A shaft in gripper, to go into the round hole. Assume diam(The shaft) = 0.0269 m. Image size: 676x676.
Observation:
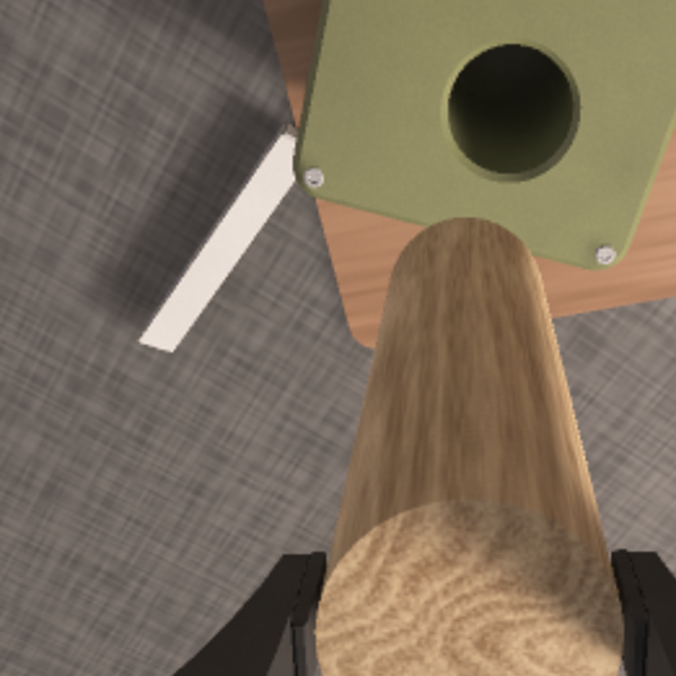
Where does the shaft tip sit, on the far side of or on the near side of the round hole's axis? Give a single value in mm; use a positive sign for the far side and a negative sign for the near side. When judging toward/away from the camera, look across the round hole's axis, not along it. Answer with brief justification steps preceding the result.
Leading end at [465, 296], round hole at [510, 113]
Gap along the axis ≈ 78.2 mm
Pushed straight in, it lands at [462, 144]
Its miss has a component of 27.1 px to the far side
Scale that way ≈ 4.63 px/mm
Offset = 27.1 / 4.63 = 5.9 mm
Answer: 5.9

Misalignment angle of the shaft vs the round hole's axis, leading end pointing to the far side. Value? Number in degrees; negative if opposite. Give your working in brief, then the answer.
Leading end at [465, 296]
50 mm back along its center line: [466, 383]
If it were straight, that would be at [468, 447]
The difference has a component of 60.5 px to the near side
At about 6.22 px/mm, that's 60.5 / 6.22 = 9.7 mm
Its back end leans asin(9.7 / 50) = 11° that way, so its leading end points to the far side
Answer: 11

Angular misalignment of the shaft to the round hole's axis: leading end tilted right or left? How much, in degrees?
left, 1°

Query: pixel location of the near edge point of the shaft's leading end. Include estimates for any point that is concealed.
[459, 217]

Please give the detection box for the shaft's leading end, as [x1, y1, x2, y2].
[389, 217, 542, 371]

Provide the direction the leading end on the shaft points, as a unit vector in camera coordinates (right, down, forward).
[0.01, -0.47, 0.88]

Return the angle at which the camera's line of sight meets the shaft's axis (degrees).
14°

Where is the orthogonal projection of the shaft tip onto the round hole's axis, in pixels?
[526, 259]
